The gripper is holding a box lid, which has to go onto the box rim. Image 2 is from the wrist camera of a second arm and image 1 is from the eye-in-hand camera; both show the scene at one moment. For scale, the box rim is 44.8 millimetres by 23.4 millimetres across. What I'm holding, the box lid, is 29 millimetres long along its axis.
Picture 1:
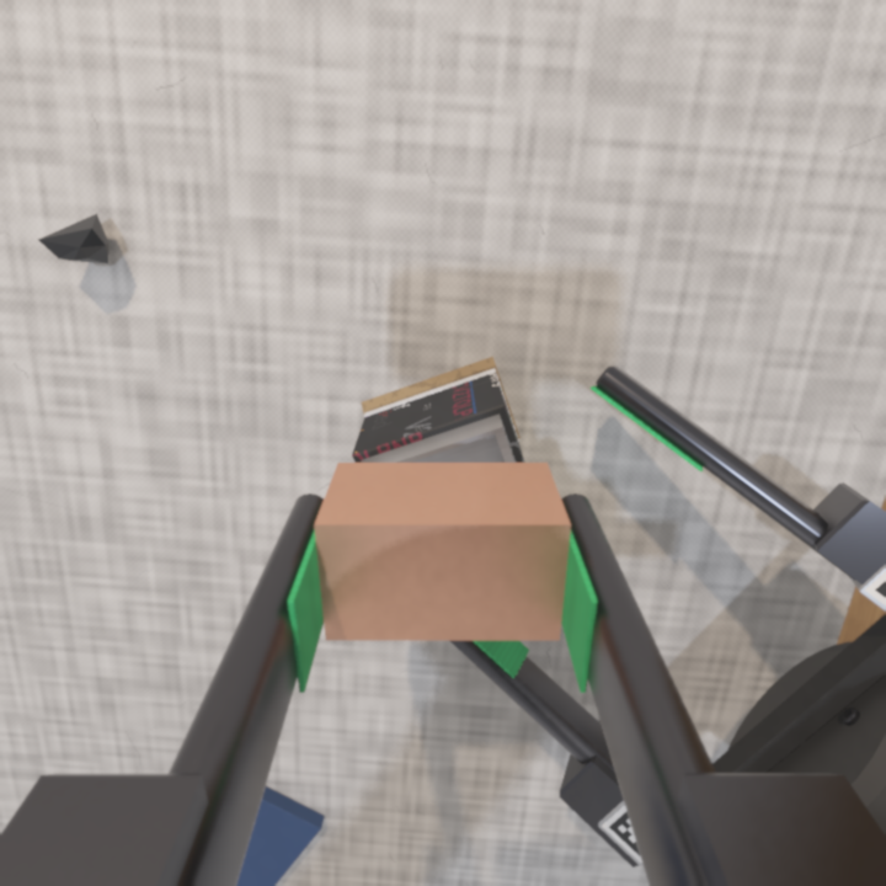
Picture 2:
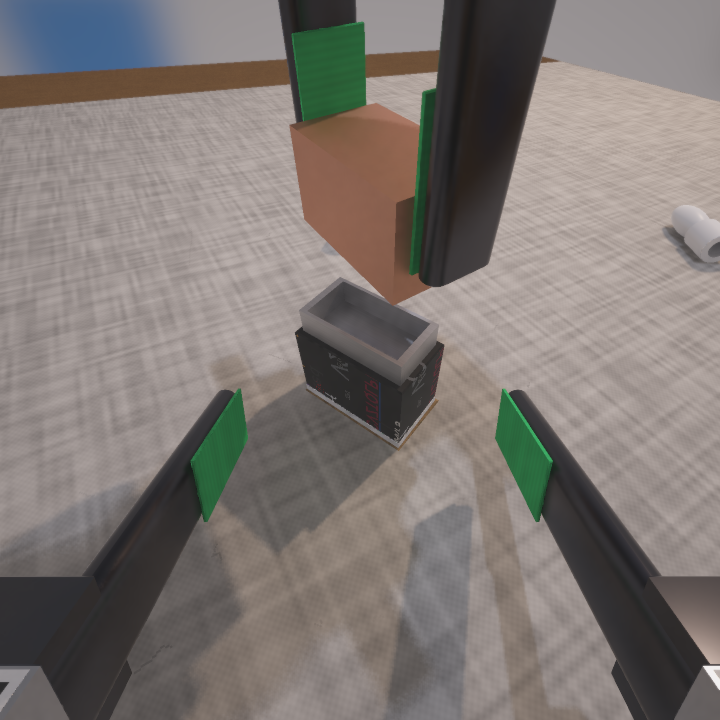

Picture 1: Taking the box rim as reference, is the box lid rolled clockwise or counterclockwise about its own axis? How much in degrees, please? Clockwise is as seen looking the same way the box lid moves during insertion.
clockwise, 20°

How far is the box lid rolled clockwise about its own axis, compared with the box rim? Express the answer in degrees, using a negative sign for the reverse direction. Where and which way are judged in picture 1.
20

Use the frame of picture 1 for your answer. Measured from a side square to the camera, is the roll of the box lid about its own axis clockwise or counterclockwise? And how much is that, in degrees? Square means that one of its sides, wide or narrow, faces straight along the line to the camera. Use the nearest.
0°

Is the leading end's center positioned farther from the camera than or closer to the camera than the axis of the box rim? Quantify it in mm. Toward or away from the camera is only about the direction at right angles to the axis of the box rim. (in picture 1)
closer, 6.5 mm

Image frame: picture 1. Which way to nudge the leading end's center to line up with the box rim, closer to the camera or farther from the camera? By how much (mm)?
farther, 6.5 mm
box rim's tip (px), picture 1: (442, 485)
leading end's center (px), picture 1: (442, 514)
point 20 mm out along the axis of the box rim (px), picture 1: (442, 520)
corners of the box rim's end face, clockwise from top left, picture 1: (357, 475), (502, 427), (526, 495), (387, 539)
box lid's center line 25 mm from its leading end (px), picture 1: (442, 574)
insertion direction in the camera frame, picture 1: [0.00, -0.40, 0.92]
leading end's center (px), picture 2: (383, 242)
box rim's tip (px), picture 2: (367, 317)
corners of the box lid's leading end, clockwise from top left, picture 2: (304, 220), (376, 195), (474, 267), (392, 306)
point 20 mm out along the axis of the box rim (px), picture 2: (366, 271)
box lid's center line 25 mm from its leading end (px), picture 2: (384, 159)
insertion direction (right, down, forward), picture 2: [0.01, 0.64, 0.77]
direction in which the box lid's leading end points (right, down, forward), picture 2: [0.01, 0.64, 0.77]
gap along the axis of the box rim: 28.3 mm
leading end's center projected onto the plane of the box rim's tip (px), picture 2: (382, 310)
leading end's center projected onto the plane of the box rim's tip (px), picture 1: (442, 465)
